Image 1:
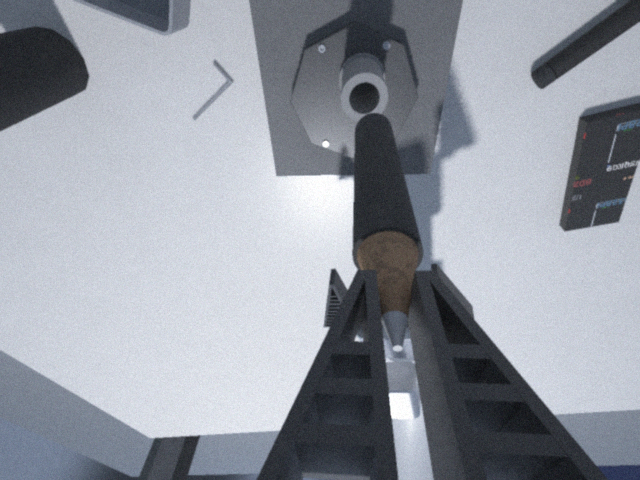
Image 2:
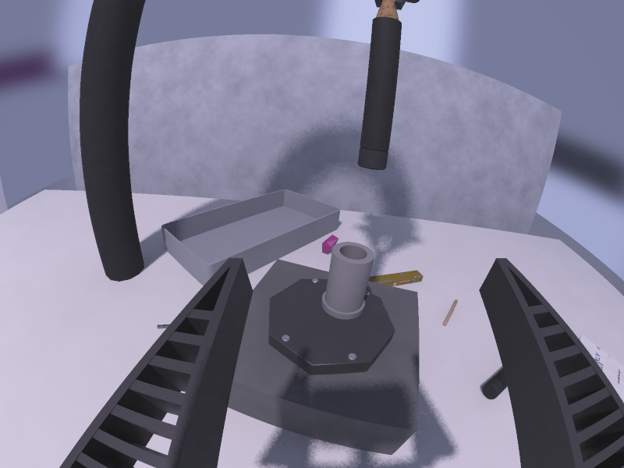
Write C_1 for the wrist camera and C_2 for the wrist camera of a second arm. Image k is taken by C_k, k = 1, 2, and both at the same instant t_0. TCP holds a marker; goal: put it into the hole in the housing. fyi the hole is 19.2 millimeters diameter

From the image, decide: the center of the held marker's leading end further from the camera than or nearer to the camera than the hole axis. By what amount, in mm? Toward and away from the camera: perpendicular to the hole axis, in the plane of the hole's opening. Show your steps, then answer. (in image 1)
Image 1: leading end at [373, 131], hole at [364, 98]
Image 2: leading end at [371, 167], hole at [353, 252]
Let g be the gap along the axis, d the offset away from image 1's camera, and s the offset to the right in image 1
s ≈ 2.1 mm
In image 1 it looks 15.1 mm out along the axis: 0.29 g + 0.96 d - 0.02 s = 15.1
In image 2 it looks 53.1 mm out along the axis: 0.87 g - 0.48 d + 0.06 s = 53.1
Solving: g = 59.7 mm, d = -2.2 mm
Answer: Nearer, 2.2 mm

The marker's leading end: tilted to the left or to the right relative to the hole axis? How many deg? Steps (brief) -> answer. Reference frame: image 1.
Leading end at [373, 131]
50 mm back along its center line: [378, 177]
If it were straight, that would be at [381, 184]
The difference has a component of 2.5 px to the left
At about 2.82 px/mm, that's 2.5 / 2.82 = 0.9 mm
Its back end leans asin(0.9 / 50) = 1° that way, so its leading end points to the right
Answer: Right, 1°

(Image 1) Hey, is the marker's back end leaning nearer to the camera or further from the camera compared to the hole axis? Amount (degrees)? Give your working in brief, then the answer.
Leading end at [373, 131]
50 mm back along its center line: [378, 177]
If it were straight, that would be at [381, 184]
The difference has a component of 6.7 px nearer to the camera
At about 2.4 px/mm, that's 6.7 / 2.4 = 2.8 mm
Its back end leans asin(2.8 / 50) = 3° that way, so its leading end points further from the camera
Answer: Nearer, 3°

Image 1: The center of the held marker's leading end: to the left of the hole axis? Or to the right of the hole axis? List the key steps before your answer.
Leading end at [373, 131], hole at [364, 98]
Gap along the axis ≈ 59.3 mm
Pushed straight in, it lands at [367, 94]
Its miss has a component of 3.4 px to the right
Scale that way ≈ 1.64 px/mm
Offset = 3.4 / 1.64 = 2.1 mm
Answer: Right

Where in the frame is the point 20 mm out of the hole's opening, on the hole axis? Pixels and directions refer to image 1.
[365, 109]

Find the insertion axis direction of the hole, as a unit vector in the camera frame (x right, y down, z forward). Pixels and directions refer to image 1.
[0.06, -0.65, 0.76]

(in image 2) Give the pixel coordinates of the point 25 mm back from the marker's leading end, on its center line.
[376, 127]

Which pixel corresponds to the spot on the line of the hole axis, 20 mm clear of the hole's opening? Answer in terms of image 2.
[358, 226]

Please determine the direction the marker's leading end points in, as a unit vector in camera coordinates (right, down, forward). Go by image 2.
[-0.09, 0.91, 0.40]

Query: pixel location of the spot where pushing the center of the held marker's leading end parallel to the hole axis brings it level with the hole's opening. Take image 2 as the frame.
[356, 250]
